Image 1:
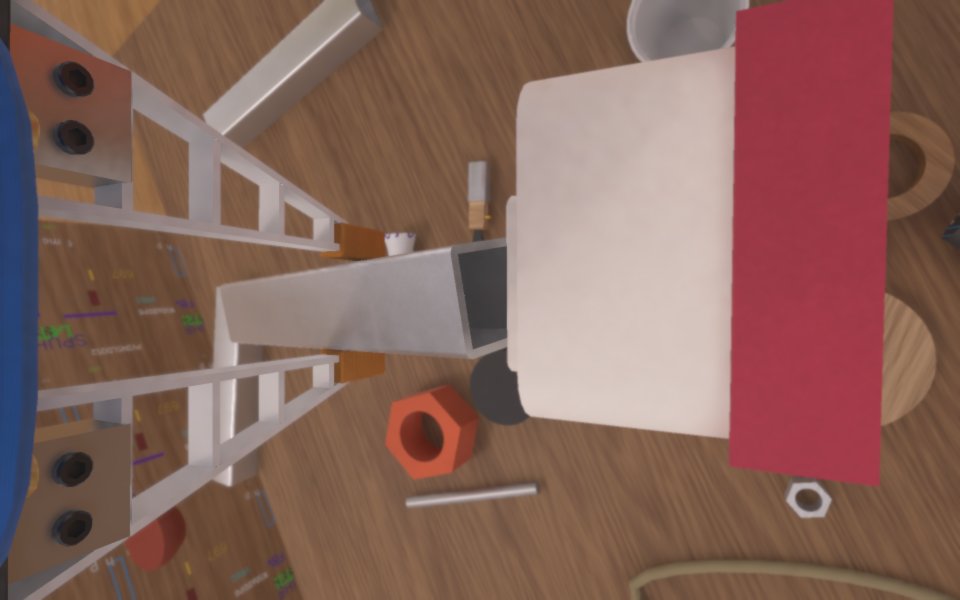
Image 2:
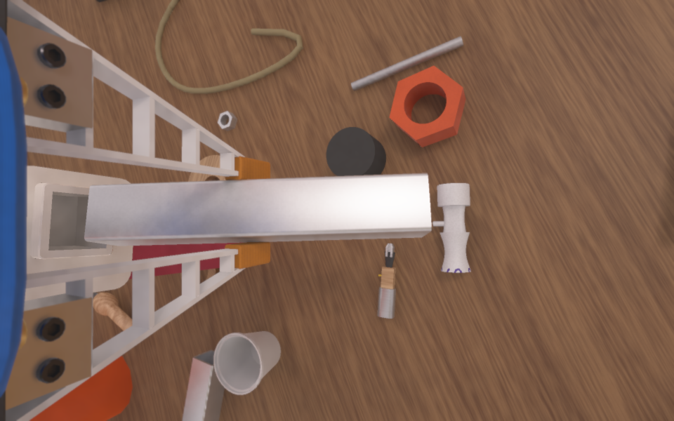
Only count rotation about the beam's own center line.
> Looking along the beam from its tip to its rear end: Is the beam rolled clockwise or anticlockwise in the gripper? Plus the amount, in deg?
Anticlockwise, 10 degrees
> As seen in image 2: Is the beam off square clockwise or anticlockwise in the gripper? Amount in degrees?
Clockwise, 10 degrees
